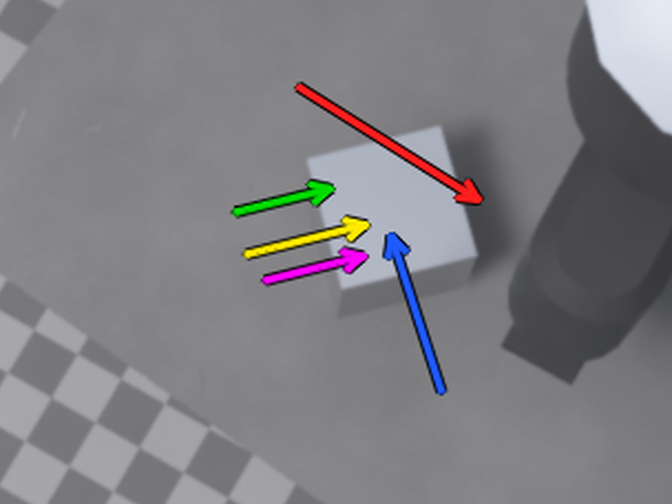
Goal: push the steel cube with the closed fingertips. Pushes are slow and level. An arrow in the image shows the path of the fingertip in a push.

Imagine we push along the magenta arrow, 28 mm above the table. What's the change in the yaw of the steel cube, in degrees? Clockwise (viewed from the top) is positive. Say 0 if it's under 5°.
-22

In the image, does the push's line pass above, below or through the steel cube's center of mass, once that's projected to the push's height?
Below it

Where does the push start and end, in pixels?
From (266, 280) to (362, 256)
